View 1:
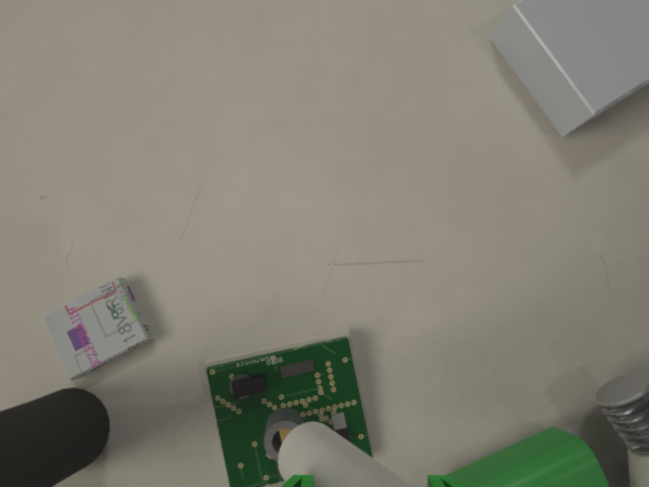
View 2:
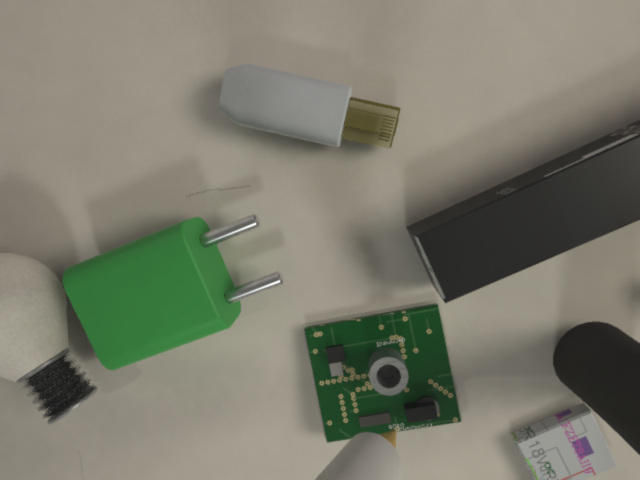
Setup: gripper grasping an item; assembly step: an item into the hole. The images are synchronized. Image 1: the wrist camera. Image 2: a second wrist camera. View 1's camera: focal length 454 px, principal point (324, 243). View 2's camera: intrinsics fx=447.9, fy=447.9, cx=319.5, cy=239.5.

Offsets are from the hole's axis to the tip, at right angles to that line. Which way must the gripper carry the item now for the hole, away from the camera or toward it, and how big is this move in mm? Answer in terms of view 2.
Toward the camera, 9 mm.

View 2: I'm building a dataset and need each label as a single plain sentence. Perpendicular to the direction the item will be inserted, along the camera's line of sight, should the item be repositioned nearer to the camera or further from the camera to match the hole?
It should be repositioned nearer to the camera.

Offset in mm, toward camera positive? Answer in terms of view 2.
-9 mm

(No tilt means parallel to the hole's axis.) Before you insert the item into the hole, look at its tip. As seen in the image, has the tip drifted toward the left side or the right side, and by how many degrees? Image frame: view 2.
The right side, 22 degrees

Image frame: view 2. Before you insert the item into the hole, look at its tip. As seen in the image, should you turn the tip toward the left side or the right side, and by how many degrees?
The left side, 22 degrees
